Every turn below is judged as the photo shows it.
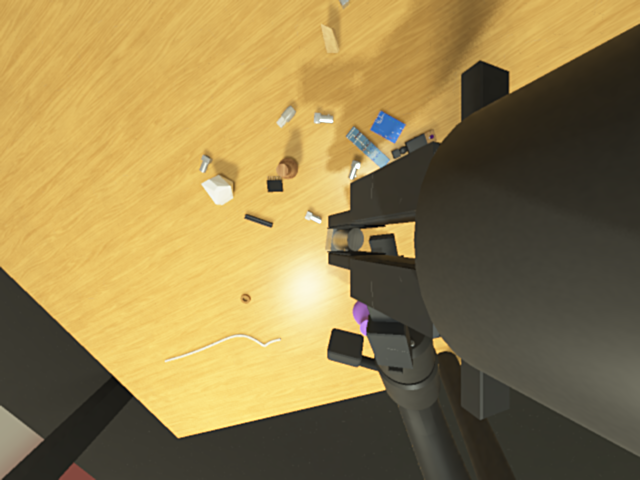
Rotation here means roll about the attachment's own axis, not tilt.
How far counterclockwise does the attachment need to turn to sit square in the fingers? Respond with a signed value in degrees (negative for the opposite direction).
9
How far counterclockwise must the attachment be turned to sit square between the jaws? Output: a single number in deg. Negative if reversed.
9
